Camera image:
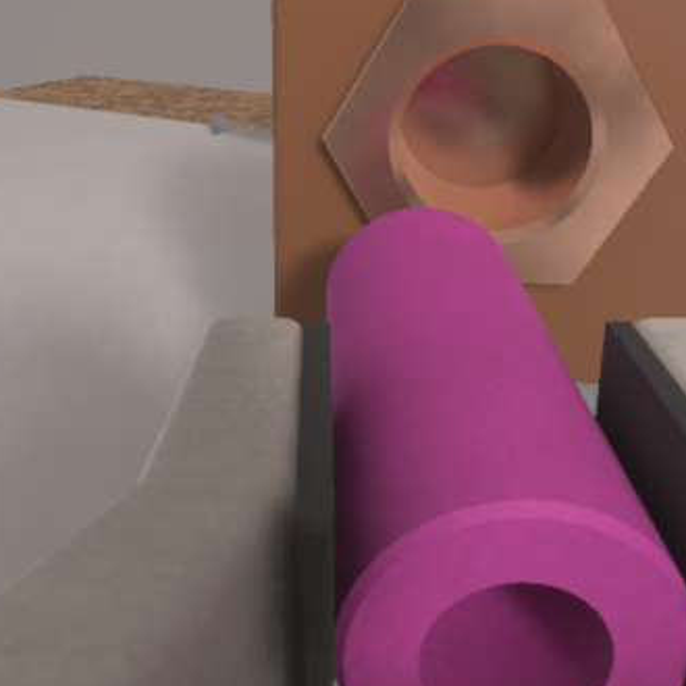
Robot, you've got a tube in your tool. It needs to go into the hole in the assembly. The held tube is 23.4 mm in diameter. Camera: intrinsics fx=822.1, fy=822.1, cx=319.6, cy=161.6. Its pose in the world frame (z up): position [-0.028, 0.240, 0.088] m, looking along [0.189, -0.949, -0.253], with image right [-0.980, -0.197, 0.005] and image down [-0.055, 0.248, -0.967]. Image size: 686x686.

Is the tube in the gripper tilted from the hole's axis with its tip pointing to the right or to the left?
Left
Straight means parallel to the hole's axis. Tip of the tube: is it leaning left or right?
Left.
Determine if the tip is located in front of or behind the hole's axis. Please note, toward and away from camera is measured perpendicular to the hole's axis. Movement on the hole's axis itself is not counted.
Behind
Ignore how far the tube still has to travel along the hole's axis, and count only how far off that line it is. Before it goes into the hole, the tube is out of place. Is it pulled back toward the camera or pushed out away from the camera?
Pushed out
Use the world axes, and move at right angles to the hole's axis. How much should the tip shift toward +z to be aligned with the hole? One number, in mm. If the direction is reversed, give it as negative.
15.6
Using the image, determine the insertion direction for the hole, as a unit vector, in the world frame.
[0.11, -0.99, 0.00]
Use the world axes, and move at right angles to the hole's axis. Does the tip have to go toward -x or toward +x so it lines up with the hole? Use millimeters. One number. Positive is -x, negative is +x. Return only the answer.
10.5
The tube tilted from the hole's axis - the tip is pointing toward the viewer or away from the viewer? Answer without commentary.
Toward
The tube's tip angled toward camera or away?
toward
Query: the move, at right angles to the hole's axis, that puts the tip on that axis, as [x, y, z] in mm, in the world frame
[-10.5, -1.2, 15.6]
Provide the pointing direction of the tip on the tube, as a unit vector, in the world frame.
[0.20, -0.98, 0.03]
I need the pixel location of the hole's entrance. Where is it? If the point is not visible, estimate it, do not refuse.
(496, 142)
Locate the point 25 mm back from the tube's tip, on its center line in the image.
(450, 411)
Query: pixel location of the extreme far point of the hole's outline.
(516, 231)
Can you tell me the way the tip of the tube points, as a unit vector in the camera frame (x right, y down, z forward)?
[0.00, -0.29, 0.96]
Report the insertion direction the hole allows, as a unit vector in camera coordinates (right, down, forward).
[0.09, -0.25, 0.96]
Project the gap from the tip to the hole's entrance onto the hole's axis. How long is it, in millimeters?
Hard to tell when looking along the axis: roughly 15 to 27 mm. A look from the side would help.
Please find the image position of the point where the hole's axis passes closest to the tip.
(514, 177)
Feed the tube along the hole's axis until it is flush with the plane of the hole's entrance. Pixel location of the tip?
(416, 245)
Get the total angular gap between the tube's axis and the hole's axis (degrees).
5
